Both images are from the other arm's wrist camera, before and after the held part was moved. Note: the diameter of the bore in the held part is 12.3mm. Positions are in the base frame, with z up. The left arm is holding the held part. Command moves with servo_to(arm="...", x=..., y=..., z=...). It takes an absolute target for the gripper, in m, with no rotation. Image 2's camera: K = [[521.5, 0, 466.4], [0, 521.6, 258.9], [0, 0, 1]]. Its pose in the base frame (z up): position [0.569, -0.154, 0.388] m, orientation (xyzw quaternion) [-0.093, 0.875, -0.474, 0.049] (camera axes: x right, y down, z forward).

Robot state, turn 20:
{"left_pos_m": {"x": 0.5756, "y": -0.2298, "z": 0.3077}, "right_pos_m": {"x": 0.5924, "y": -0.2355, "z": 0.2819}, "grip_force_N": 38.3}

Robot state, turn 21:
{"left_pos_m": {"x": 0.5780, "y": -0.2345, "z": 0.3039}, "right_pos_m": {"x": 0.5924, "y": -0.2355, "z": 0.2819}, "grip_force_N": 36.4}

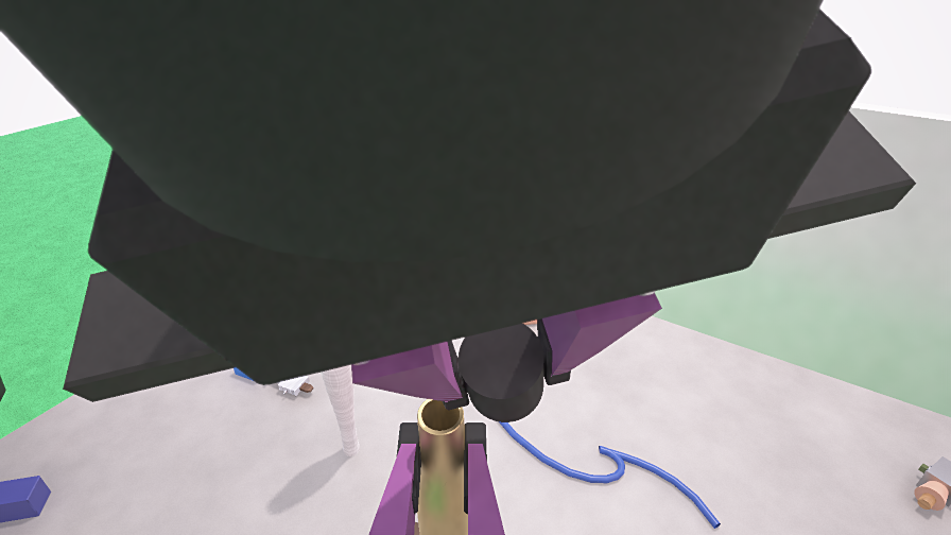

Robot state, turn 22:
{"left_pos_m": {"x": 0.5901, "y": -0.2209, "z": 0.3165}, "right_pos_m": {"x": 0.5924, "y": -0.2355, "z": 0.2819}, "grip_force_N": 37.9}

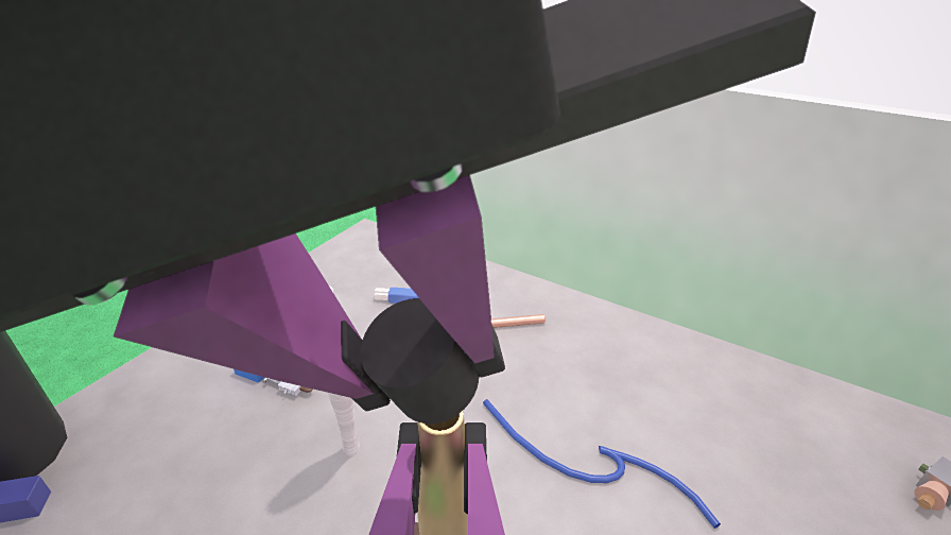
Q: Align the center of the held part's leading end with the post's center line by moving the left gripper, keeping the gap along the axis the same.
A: servo_to(arm="left", x=0.5913, y=-0.2264, z=0.3170)
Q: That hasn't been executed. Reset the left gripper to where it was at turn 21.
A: servo_to(arm="left", x=0.5780, y=-0.2345, z=0.3039)
